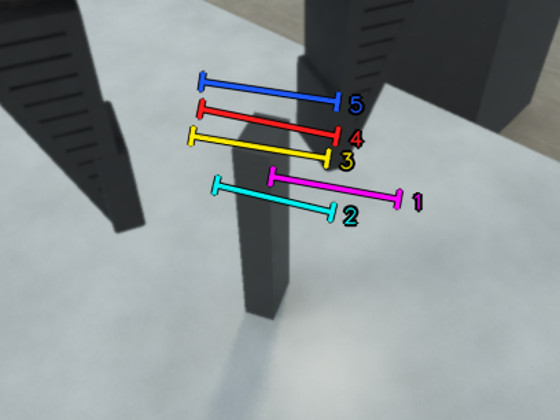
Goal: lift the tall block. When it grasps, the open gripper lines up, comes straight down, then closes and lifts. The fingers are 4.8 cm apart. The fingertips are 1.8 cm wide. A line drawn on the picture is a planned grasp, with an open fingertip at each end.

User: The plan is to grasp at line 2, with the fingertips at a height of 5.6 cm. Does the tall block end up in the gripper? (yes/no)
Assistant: yes
